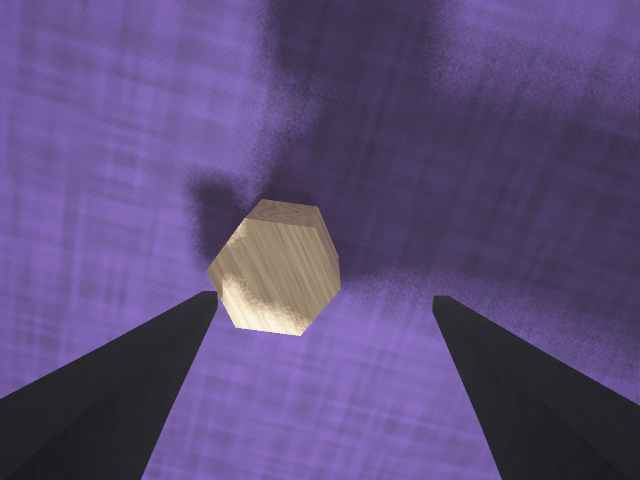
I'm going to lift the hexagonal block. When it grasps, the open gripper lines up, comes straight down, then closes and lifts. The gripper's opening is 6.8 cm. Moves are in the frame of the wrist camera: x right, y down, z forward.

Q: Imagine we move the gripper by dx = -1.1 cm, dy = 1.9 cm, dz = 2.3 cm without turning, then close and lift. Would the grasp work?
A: No

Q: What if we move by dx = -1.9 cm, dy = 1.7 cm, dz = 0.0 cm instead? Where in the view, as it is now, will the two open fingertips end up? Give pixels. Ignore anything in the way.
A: (159, 352) and (373, 356)

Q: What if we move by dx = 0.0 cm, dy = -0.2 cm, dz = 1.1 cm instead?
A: (226, 286) and (423, 290)

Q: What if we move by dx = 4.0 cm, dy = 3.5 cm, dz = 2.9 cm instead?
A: (339, 376) and (514, 380)

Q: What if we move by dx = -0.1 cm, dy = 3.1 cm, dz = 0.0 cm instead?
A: (213, 395) and (428, 400)

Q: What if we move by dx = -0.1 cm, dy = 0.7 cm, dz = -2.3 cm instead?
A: (188, 340) and (453, 345)

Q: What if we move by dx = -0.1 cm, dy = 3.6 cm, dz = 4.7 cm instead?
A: (244, 362) and (399, 366)
